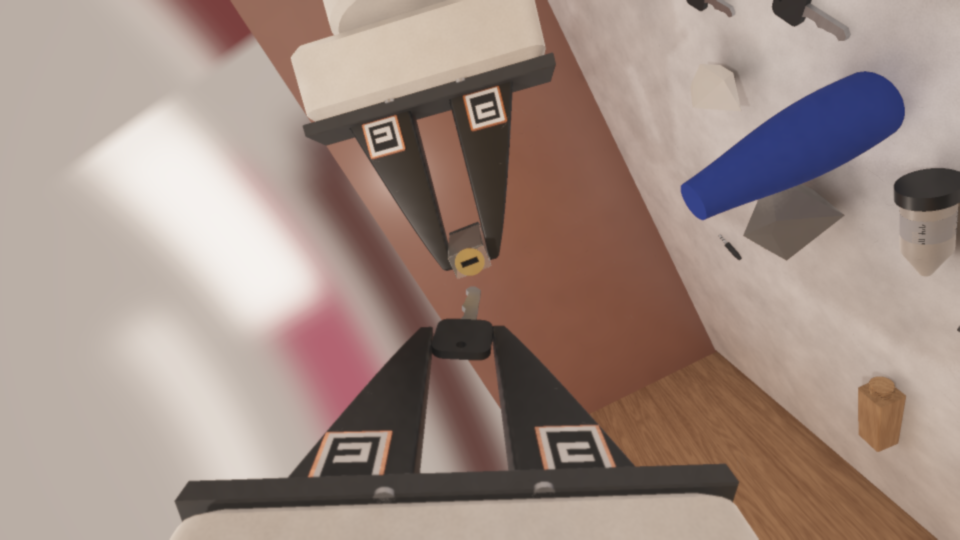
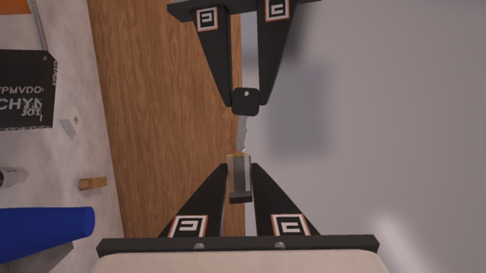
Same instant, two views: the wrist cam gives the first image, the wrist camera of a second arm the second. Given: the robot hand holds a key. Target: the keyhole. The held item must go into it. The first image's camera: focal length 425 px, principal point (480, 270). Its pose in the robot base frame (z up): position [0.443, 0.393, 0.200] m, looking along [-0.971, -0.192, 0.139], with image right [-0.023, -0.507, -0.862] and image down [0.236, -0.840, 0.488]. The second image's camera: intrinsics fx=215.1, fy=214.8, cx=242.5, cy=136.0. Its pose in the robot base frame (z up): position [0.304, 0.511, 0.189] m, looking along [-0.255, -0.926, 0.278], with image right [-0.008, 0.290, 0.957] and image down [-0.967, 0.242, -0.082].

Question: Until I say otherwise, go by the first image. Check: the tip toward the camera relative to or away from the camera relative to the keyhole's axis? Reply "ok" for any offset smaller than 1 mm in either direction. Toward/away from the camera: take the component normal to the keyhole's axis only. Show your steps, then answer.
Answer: The first image: tip at (473, 289), keyhole at (469, 262)
The second image: tip at (241, 151), keyhole at (238, 154)
Let g be the gap along the axis, d the offset away from the first image's camera, and s the offset to the right in the first image
s ≈ 0.4 mm
In the first image it looks 13.1 mm out along the axis: 0.39 g + 0.92 d = 13.1
In the second image it looks 2.5 mm out along the axis: 0.99 g + 0.15 d + 0.03 s = 2.5
Solving: g = 0.4 mm, d = 14.1 mm
Final answer: Away

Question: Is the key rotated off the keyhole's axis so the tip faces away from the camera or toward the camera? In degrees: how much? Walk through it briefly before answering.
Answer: Tip at (473, 289)
50 mm back along its center line: (460, 351)
If it were straight, that would be at (478, 348)
The difference has a component of 2.7 px away from the camera
At about 2.23 px/mm, that's 2.7 / 2.23 = 1.2 mm
Its back end leans asin(1.2 / 50) = 1° that way, so its tip points toward the camera
Final answer: 1° toward

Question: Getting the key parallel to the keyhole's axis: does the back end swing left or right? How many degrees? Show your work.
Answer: Tip at (473, 289)
50 mm back along its center line: (460, 351)
If it were straight, that would be at (478, 348)
The difference has a component of 18.1 px left
At about 2.66 px/mm, that's 18.1 / 2.66 = 6.8 mm
Its back end leans asin(6.8 / 50) = 8° that way, so its tip points right
Final answer: 8° right

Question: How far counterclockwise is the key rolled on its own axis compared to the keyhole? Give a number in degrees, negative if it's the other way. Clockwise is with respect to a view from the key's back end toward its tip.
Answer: -22

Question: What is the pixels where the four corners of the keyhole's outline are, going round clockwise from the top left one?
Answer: (460, 262), (477, 256), (479, 261), (462, 268)

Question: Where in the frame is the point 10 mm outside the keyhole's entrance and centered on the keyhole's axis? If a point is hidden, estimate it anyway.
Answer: (470, 270)

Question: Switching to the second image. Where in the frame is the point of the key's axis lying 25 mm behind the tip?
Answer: (243, 121)

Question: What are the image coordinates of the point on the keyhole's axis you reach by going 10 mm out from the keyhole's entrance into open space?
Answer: (237, 141)

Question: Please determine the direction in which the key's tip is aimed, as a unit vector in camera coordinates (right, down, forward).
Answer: [-0.10, 0.99, 0.07]

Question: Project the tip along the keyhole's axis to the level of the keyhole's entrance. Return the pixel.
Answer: (241, 152)

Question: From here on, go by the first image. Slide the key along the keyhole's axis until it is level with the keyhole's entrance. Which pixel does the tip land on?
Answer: (473, 288)
